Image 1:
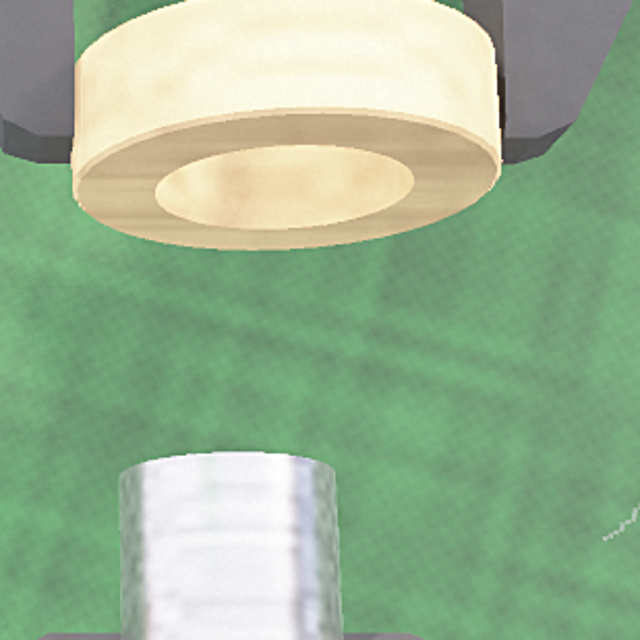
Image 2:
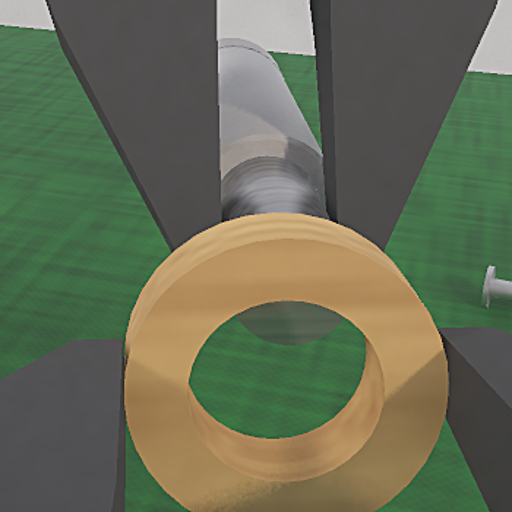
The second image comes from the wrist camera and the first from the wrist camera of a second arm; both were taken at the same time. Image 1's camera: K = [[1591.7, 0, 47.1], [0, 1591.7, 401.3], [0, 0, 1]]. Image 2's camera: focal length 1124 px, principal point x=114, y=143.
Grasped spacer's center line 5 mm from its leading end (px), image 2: x=281, y=379
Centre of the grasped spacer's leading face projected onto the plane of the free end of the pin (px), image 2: x=254, y=273
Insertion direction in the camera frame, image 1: [0.00, 0.97, -0.26]
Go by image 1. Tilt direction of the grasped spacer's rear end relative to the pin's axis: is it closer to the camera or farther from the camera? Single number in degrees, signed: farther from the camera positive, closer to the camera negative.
-4
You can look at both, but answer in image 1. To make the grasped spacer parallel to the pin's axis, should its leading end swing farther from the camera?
No
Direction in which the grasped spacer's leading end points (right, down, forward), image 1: [0.01, 0.98, -0.20]
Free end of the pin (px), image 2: x=291, y=288
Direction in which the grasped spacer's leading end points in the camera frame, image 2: [0.02, -0.23, 0.97]
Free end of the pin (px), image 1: x=226, y=476
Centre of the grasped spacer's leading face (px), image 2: x=274, y=355
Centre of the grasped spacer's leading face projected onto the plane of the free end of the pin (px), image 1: x=294, y=470
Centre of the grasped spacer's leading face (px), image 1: x=283, y=190
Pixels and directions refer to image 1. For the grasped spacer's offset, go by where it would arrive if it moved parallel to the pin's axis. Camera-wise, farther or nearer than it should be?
Nearer
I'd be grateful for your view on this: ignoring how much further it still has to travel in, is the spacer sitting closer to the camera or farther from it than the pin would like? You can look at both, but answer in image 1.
closer
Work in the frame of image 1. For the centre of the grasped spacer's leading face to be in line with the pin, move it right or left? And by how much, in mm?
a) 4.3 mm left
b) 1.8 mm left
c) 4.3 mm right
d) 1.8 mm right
a
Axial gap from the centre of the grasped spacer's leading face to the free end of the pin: 18.7 mm
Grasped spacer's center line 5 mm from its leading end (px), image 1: x=280, y=118
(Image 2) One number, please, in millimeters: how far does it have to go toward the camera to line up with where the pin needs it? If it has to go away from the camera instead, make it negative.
-2.8 mm
